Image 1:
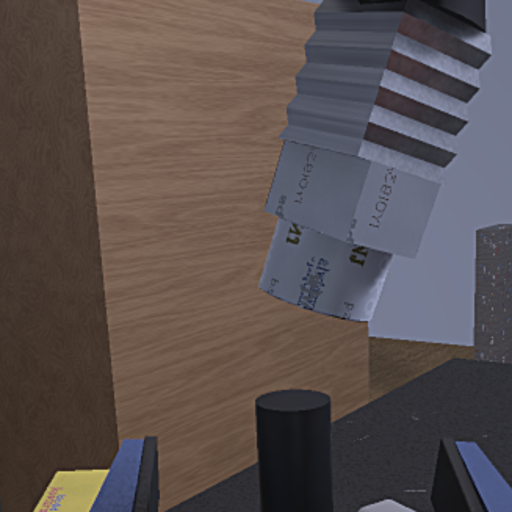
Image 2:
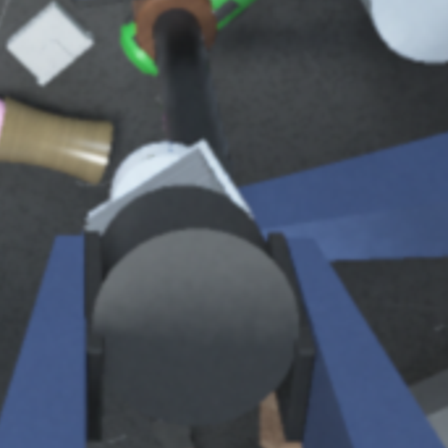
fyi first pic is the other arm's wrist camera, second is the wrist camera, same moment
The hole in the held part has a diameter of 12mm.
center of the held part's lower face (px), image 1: (314, 303)
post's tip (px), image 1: (292, 399)
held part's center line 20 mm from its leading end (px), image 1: (354, 177)
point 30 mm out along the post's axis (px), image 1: (285, 199)
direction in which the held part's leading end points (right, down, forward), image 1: [-0.28, 0.93, 0.25]
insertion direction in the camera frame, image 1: [0.05, 0.97, 0.25]
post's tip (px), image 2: (201, 174)
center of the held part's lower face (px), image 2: (164, 195)
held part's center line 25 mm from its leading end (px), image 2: (173, 233)
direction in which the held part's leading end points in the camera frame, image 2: [0.02, -0.19, 0.98]
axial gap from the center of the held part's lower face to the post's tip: 13 mm
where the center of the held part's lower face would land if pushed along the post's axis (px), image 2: (160, 156)
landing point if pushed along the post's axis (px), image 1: (316, 385)
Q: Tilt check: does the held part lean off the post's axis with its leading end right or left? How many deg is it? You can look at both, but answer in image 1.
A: 19.1 deg left
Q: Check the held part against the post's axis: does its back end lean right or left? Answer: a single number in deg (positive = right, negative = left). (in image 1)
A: +19.1
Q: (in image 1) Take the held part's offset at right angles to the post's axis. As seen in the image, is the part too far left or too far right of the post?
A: Too far right
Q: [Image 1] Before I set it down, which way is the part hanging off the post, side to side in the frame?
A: Right
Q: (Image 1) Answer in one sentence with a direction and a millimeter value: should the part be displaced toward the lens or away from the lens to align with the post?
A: It should be displaced 8 mm toward the lens.
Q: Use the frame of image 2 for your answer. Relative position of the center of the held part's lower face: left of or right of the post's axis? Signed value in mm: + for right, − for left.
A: -7
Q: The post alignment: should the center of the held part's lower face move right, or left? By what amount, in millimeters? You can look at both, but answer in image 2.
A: 7 mm right
